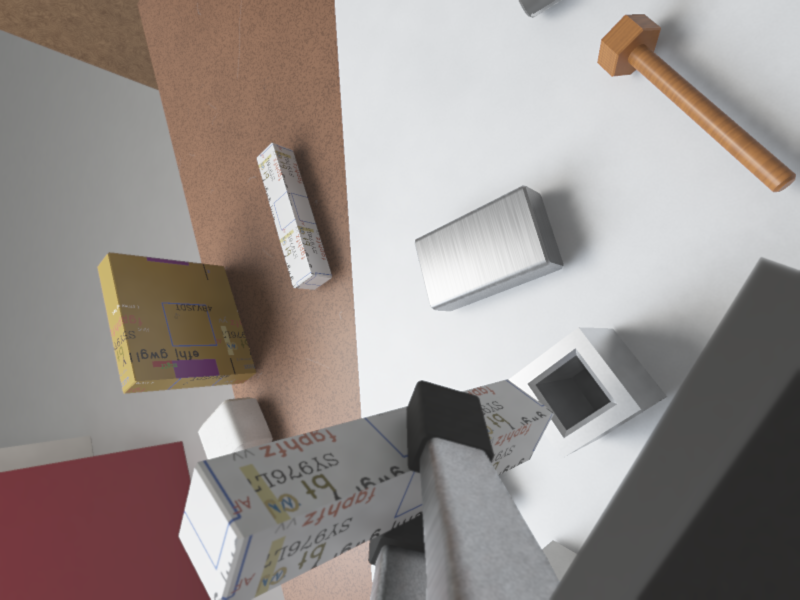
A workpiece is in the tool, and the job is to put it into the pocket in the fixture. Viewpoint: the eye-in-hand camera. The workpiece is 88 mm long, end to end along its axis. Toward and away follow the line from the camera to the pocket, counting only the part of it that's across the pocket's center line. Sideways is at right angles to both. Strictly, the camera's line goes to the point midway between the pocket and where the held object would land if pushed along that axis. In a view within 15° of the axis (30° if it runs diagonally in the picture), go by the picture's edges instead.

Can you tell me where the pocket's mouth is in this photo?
(569, 393)
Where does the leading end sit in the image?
(519, 418)
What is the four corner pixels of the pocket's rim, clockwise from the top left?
(533, 385), (574, 355), (609, 402), (564, 431)
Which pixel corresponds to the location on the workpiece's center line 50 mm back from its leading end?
(387, 468)
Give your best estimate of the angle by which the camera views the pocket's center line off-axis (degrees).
20°
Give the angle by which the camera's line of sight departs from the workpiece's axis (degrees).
34°
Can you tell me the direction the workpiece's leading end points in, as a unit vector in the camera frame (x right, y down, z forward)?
[0.70, -0.04, 0.72]
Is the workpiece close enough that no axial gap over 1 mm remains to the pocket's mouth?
no
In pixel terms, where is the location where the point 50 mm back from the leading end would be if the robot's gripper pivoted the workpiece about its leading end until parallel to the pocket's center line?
(409, 451)
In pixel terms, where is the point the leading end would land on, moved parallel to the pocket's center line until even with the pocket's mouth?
(562, 405)
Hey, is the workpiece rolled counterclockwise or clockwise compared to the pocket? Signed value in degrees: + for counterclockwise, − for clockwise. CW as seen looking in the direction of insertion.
+23
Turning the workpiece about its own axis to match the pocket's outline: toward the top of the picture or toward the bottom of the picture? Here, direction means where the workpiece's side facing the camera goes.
down
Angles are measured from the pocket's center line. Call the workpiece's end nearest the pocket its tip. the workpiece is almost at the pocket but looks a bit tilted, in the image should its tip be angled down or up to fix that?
its tip should be angled down.
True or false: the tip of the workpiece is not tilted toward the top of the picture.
False
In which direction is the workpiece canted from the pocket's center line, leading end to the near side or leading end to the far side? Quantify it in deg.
near side, 8°
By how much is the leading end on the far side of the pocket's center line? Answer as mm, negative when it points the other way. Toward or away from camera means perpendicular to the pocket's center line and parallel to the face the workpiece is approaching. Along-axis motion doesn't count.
+3.5
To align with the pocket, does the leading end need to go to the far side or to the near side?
near side
